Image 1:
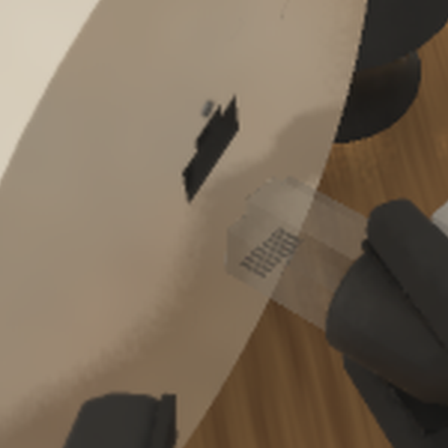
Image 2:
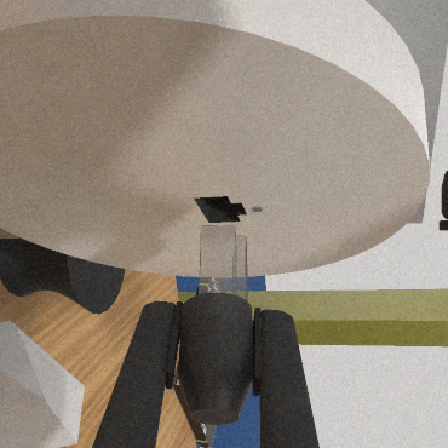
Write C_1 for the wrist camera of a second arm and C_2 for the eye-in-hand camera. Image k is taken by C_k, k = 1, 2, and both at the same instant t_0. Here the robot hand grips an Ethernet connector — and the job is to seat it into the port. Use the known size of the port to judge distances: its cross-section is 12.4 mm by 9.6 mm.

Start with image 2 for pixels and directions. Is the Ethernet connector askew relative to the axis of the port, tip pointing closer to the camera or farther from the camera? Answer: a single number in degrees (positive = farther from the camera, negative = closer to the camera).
9
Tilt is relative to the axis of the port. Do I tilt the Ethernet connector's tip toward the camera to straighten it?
Yes.
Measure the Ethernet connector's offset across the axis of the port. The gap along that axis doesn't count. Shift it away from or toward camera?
Away
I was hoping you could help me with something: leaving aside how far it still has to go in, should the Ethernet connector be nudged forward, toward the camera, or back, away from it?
back
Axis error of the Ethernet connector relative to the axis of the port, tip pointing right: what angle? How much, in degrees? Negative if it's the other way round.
-3
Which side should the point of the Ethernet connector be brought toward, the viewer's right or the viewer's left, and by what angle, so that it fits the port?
The viewer's right, 3°
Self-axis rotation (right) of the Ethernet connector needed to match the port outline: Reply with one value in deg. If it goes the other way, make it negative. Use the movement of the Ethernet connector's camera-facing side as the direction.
-16
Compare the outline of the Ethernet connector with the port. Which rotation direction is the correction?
Counterclockwise
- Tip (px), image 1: (257, 222)
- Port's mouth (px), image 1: (211, 150)
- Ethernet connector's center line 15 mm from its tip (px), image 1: (365, 284)
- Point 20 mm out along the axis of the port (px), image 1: (360, 216)
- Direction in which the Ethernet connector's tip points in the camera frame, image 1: [-0.81, -0.45, 0.37]
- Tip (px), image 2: (217, 241)
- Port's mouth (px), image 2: (217, 210)
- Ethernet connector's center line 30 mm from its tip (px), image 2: (215, 393)
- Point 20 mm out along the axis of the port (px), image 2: (210, 299)
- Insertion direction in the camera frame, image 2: [0.07, -0.91, 0.40]
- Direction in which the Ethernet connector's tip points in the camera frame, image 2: [0.01, -0.84, 0.55]
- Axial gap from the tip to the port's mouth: 10.6 mm
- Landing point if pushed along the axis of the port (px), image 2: (221, 193)
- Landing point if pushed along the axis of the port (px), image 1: (176, 186)
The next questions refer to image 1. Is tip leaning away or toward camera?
away
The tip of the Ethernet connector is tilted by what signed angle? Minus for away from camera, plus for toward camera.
-9°
